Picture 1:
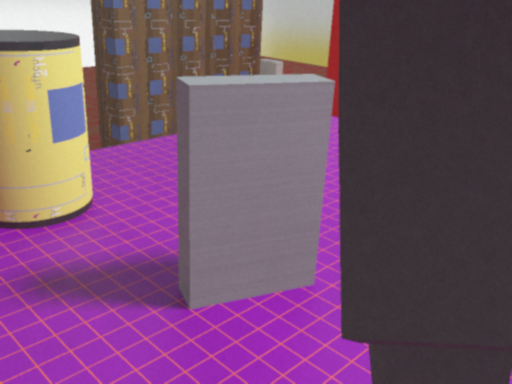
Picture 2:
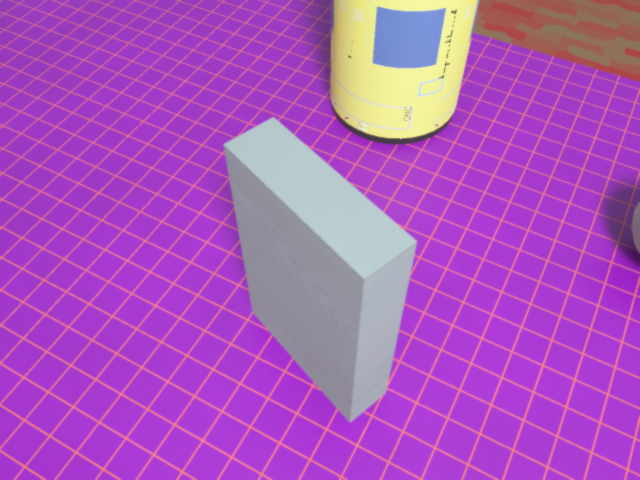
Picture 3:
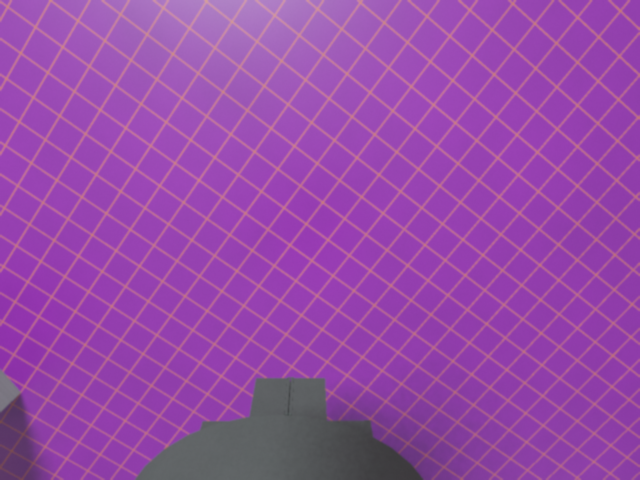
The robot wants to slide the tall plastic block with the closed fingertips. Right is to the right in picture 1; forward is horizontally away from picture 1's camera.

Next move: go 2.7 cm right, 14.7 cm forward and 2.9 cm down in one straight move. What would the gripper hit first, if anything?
Nothing
